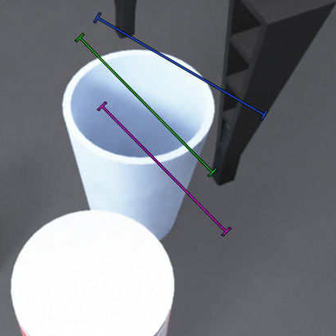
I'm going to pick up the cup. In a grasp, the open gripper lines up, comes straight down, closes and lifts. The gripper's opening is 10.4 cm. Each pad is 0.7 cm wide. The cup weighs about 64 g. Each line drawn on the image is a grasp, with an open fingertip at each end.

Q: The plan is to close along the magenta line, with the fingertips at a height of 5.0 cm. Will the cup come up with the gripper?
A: Yes
